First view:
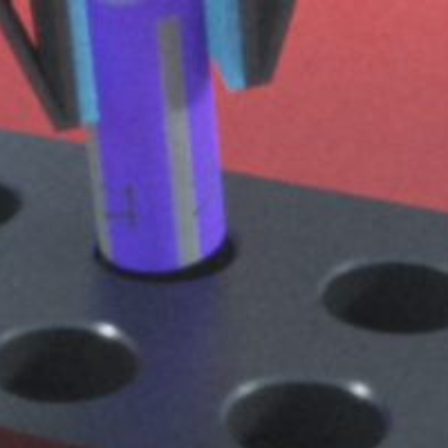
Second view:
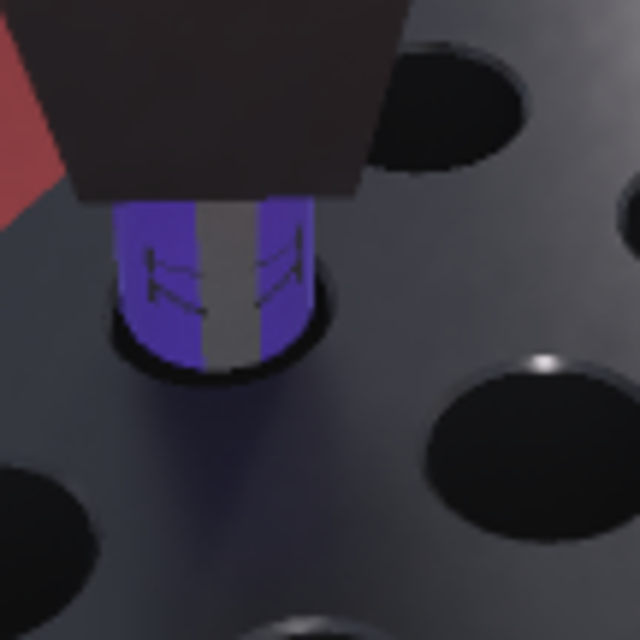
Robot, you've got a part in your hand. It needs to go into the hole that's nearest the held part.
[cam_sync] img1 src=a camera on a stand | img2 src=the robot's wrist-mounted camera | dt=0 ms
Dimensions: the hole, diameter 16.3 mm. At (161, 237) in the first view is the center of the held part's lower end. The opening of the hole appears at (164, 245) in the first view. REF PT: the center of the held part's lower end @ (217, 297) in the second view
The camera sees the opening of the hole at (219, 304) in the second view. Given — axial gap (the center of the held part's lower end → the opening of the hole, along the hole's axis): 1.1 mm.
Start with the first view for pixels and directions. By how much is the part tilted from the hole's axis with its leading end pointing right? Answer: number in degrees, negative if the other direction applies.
6

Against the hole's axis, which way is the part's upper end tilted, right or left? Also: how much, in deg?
6 degrees left

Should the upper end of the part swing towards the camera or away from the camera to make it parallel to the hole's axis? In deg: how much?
6 degrees away
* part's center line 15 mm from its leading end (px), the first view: (150, 129)
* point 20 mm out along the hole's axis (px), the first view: (169, 90)
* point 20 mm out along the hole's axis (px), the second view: (191, 90)
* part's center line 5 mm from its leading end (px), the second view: (215, 252)
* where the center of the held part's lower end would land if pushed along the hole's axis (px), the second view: (219, 308)
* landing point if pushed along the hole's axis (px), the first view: (161, 245)
